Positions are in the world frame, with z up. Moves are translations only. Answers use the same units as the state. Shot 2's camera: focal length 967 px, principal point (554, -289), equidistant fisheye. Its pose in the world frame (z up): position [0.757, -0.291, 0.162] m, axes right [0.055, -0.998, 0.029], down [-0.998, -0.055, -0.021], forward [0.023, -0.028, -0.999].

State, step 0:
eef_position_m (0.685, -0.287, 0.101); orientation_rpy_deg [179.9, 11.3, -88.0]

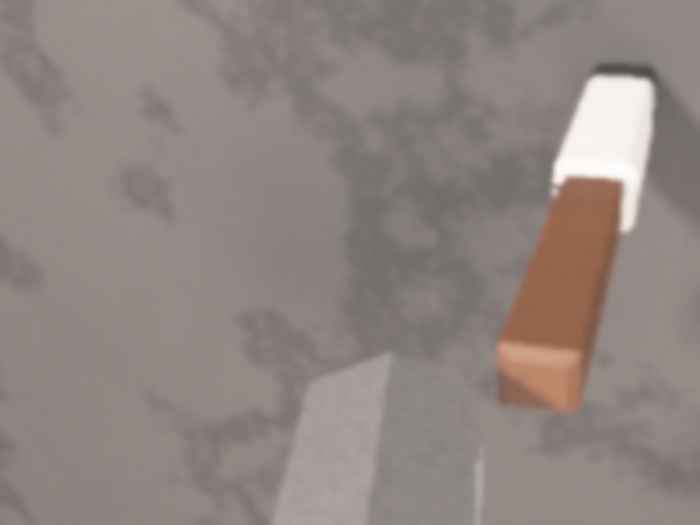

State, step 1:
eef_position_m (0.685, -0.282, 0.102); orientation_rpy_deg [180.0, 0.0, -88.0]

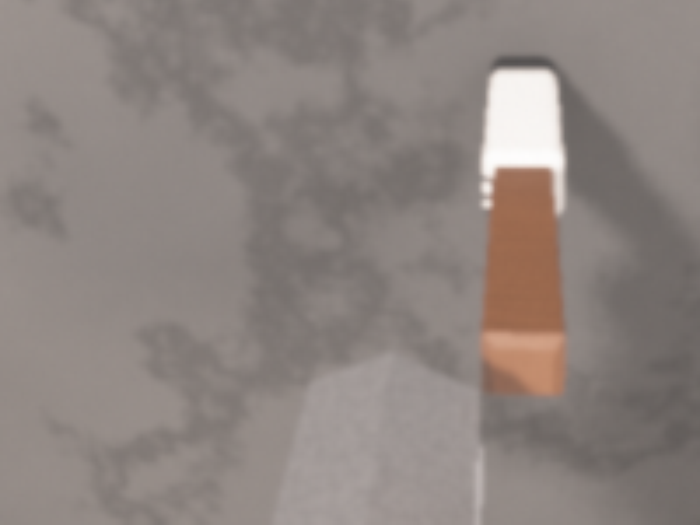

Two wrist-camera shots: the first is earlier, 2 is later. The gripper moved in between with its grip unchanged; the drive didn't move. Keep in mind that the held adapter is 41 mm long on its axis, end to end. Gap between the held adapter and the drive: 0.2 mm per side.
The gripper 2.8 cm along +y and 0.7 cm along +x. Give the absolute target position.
(0.692, -0.254, 0.102)
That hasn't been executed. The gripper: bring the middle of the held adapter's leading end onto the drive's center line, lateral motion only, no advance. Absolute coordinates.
(0.687, -0.295, 0.102)
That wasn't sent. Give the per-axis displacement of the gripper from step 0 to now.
(0.000, 0.005, 0.001)
